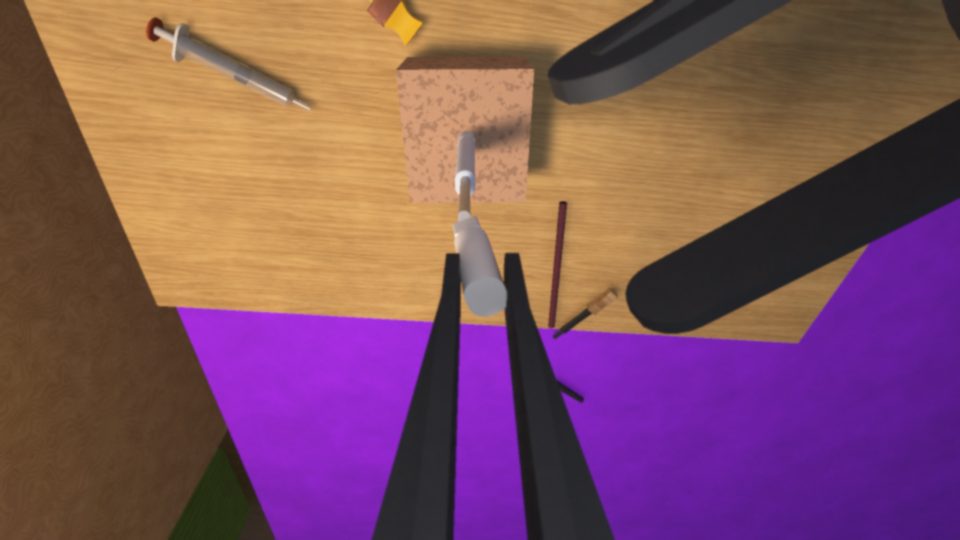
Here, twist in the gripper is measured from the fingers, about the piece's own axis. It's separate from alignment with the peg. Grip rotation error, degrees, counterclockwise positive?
+19°

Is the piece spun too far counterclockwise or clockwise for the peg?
Counterclockwise

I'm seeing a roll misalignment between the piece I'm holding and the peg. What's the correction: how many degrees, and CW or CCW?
19° CW

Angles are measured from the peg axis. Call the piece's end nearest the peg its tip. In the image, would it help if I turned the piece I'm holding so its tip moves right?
Yes

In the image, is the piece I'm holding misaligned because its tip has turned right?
No

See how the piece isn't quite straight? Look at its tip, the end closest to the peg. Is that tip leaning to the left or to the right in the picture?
Left

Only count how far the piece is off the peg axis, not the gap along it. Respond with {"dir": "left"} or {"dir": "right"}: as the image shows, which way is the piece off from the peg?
{"dir": "right"}

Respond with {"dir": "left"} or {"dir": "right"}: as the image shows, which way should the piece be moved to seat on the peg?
{"dir": "left"}

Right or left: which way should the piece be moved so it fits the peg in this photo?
left
